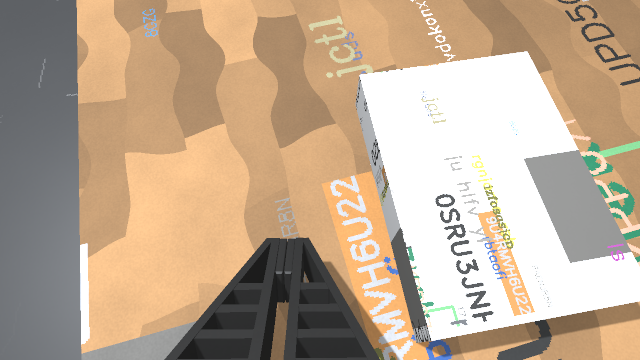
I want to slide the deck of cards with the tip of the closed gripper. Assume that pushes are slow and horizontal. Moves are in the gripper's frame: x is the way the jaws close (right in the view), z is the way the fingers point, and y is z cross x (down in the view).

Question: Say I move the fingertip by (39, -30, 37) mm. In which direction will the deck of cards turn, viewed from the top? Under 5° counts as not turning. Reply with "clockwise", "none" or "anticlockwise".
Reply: clockwise
